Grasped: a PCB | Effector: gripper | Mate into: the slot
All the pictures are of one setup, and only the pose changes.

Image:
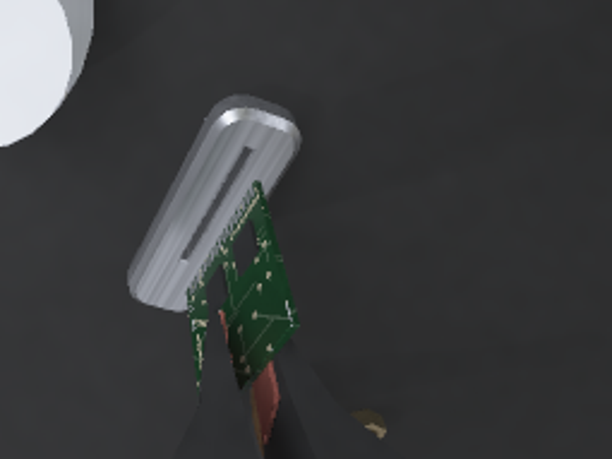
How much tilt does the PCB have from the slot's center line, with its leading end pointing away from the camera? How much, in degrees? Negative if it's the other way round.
0

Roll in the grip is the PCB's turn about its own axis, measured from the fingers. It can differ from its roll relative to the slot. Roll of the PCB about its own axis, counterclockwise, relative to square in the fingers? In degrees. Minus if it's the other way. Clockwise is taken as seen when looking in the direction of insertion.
-21

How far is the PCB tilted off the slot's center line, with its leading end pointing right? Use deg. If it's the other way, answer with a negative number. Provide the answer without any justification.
0

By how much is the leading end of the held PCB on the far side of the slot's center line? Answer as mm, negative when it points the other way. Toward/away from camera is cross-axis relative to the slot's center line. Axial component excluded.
0.2

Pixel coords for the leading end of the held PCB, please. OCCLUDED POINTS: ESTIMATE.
[220, 239]

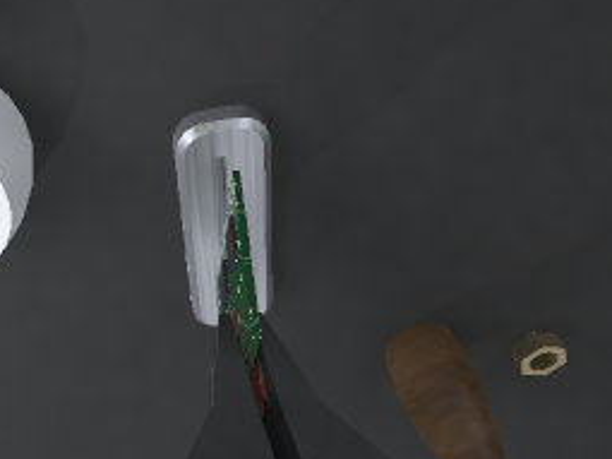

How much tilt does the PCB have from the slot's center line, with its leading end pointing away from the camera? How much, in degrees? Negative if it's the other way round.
-7

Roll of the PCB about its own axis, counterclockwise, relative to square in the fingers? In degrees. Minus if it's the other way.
0

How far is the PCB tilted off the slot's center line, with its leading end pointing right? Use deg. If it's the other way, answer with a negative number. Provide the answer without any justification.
6

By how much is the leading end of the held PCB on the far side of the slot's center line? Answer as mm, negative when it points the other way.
-6.0

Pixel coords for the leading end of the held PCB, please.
[226, 229]

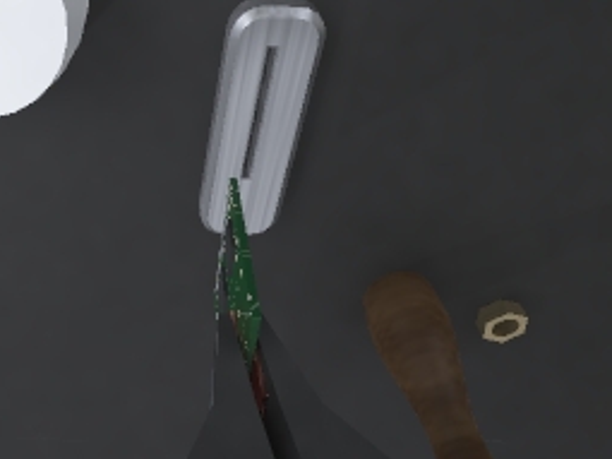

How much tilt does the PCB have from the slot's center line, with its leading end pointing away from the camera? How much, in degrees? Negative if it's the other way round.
1

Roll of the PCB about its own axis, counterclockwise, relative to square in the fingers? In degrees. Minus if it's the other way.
0

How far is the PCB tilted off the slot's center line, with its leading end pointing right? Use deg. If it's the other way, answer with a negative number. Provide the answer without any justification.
1

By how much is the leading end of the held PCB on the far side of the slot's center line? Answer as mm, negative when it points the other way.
12.8

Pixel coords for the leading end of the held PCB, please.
[224, 240]
